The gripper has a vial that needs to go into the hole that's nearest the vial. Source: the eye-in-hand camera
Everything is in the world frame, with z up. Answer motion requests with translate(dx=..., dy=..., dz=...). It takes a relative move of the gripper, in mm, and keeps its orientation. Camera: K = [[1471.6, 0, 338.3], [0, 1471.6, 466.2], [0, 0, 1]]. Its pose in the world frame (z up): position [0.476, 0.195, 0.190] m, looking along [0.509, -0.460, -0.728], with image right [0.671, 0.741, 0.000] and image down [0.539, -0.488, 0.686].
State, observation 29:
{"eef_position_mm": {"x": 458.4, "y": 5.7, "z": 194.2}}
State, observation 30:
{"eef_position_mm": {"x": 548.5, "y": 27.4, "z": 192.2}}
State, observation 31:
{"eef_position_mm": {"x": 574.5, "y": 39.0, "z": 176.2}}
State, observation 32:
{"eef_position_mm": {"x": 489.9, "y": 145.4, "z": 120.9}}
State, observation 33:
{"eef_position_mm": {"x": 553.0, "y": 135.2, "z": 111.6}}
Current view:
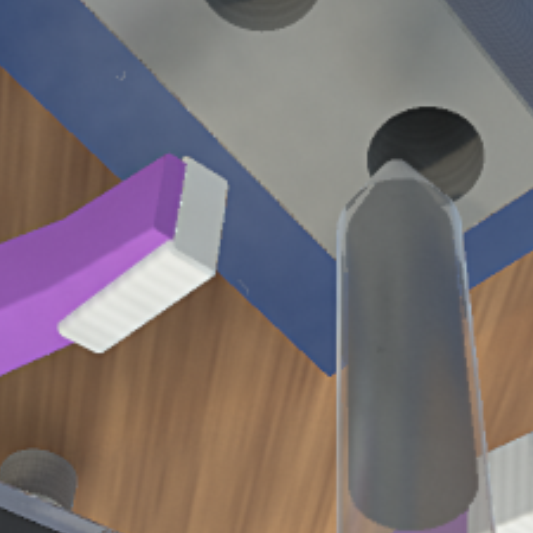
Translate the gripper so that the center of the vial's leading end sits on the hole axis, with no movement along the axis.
translate(dx=5.9, dy=0.5, dz=0.0)
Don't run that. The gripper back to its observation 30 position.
translate(dx=-4.5, dy=-107.8, dz=80.6)
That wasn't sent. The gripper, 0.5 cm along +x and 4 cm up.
translate(dx=5.0, dy=0.0, dz=40.0)
